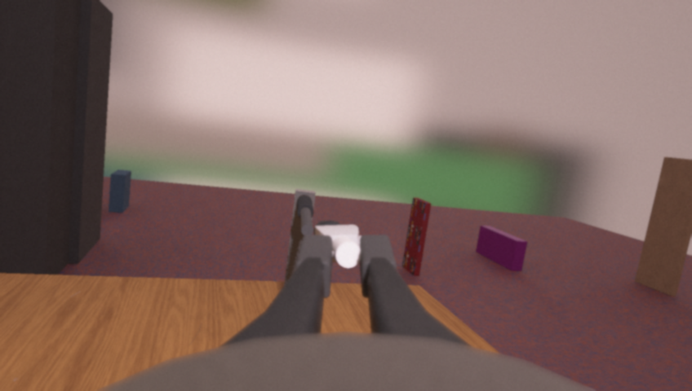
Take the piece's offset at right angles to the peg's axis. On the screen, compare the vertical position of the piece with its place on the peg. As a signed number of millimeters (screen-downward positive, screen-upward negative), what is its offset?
-6 mm
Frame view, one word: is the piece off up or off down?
up
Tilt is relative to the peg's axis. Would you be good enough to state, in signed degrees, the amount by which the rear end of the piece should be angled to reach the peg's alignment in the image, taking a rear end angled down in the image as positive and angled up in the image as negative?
+7°
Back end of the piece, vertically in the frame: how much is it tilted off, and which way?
7°, up
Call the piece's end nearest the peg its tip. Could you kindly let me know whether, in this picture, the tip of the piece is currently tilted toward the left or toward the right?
The tip is tilted toward the left.
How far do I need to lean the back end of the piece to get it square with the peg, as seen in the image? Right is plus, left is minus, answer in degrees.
-3°
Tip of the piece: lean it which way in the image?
Right
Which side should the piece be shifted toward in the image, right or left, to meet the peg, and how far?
Left, 8 mm
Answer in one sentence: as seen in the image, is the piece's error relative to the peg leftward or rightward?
Its error is rightward.
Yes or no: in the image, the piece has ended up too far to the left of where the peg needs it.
No
